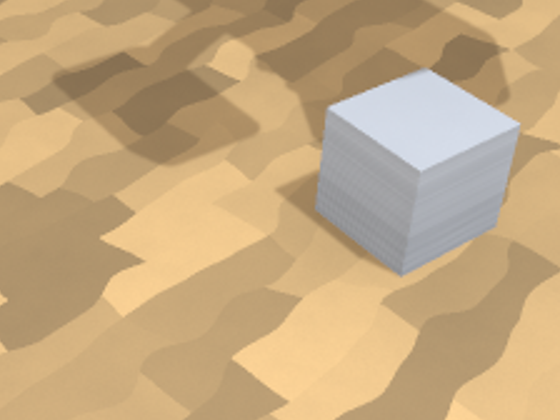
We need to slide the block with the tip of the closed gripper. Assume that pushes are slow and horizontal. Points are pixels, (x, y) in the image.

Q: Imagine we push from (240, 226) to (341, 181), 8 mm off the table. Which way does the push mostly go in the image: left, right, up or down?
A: right

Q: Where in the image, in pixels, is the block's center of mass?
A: (413, 168)

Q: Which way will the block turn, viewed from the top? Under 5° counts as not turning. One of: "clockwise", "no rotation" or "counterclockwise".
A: clockwise
